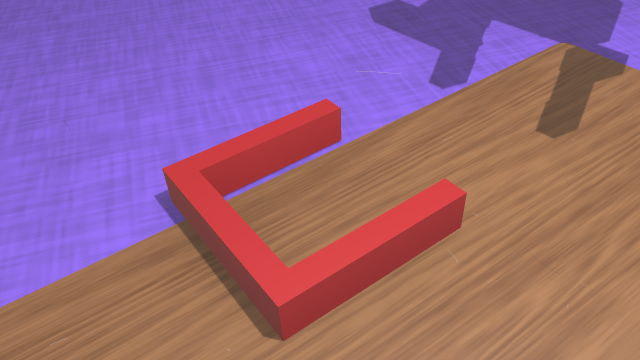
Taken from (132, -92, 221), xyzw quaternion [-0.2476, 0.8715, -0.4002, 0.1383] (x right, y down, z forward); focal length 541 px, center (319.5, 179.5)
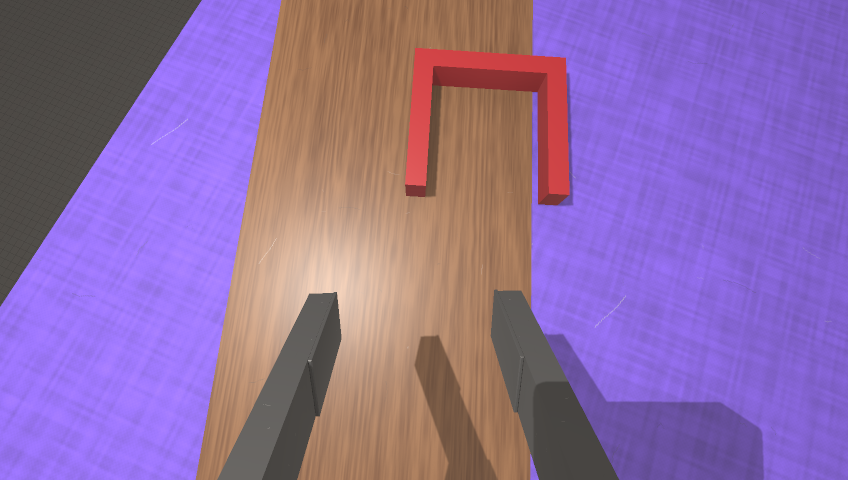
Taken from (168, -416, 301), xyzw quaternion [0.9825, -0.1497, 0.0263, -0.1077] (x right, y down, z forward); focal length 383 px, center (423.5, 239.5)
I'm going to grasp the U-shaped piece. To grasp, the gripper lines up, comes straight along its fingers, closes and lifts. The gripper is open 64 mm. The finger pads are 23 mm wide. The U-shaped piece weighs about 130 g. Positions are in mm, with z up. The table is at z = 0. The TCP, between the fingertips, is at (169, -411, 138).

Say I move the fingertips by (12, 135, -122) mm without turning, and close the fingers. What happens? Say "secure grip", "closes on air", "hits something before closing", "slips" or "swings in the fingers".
hits something before closing

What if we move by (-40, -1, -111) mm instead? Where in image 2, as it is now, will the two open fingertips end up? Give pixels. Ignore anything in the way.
(314, 338) and (407, 336)

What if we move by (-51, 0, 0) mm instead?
(218, 353) and (376, 350)
